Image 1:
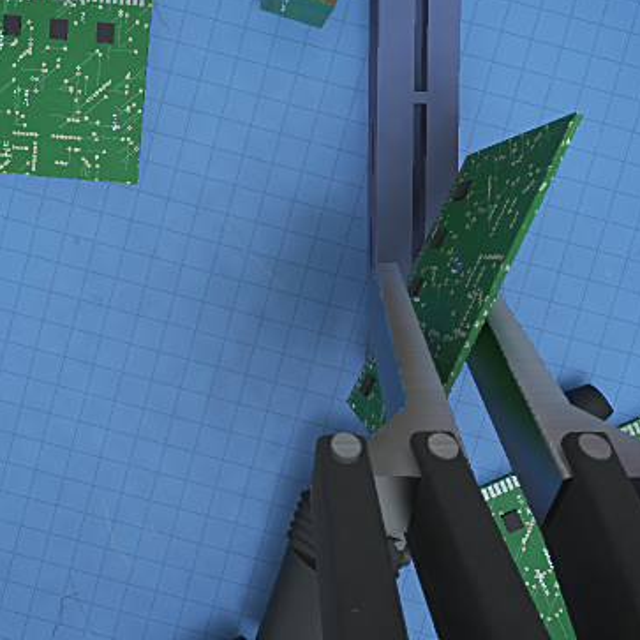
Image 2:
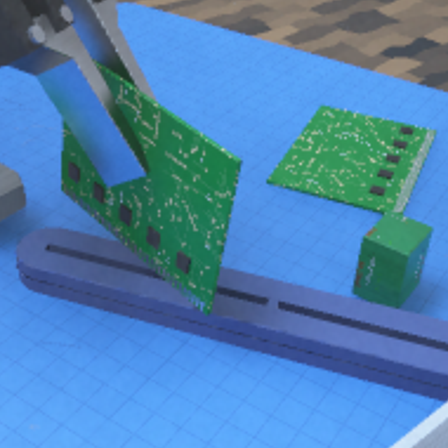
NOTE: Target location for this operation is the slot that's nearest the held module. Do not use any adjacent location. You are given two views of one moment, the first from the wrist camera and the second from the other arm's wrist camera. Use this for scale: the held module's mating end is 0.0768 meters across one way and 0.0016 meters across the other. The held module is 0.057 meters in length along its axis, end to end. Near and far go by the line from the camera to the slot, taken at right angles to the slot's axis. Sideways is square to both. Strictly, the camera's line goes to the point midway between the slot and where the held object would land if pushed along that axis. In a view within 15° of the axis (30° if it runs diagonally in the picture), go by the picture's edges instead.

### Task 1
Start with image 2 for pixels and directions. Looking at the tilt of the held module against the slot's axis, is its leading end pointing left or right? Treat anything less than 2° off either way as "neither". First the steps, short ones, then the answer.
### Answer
Leading end at (130, 247)
50 mm back along its center line: (143, 117)
If it were straight, that would be at (124, 113)
The difference has a component of 19.3 px right
At about 3.45 px/mm, that's 19.3 / 3.45 = 5.6 mm
Its back end leans asin(5.6 / 50) = 6° that way, so its leading end points left
Answer: left

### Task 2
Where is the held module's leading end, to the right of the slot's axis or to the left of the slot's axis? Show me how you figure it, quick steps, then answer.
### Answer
Leading end at (130, 247), slot at (153, 273)
Gap along the axis ≈ 5.1 mm
Pushed straight in, it lands at (130, 259)
Its miss has a component of 21.9 px left
Scale that way ≈ 3.01 px/mm
Offset = 21.9 / 3.01 = 7.3 mm
Answer: left

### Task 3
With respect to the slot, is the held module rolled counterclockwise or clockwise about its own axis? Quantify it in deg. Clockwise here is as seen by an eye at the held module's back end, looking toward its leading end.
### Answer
clockwise, 27°

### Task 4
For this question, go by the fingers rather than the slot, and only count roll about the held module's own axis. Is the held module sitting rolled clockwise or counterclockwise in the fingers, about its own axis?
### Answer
clockwise

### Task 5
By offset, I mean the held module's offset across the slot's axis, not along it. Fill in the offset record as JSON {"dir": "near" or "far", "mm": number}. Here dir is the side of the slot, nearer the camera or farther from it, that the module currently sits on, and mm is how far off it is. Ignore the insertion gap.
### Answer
{"dir": "far", "mm": 7.6}

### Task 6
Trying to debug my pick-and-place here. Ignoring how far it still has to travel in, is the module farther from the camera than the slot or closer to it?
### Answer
Farther

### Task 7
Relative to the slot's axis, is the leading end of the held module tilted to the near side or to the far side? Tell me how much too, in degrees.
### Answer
far side, 2°
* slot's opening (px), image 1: (418, 241)
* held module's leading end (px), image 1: (409, 278)
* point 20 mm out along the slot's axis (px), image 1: (442, 250)
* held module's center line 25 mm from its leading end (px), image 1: (438, 283)
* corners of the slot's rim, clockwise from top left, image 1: (413, 103), (426, 103), (423, 377), (410, 377)
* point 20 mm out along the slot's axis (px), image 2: (151, 224)
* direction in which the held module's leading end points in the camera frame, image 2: [-0.15, 0.77, 0.62]
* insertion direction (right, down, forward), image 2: [-0.03, 0.80, 0.60]
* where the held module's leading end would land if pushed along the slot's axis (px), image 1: (404, 275)
